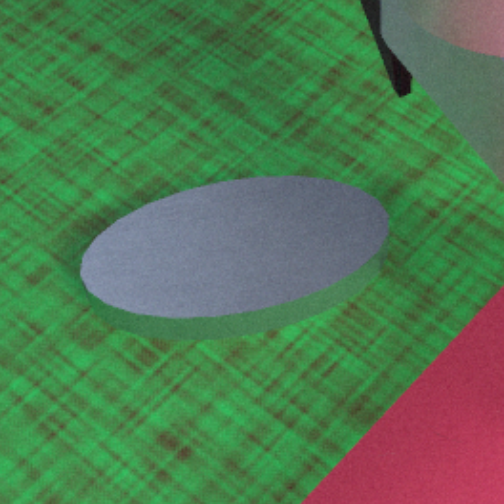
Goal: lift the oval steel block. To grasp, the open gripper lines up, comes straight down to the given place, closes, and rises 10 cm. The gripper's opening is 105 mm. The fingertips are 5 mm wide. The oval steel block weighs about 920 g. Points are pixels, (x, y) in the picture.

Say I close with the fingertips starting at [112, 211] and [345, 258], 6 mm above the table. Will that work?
No.
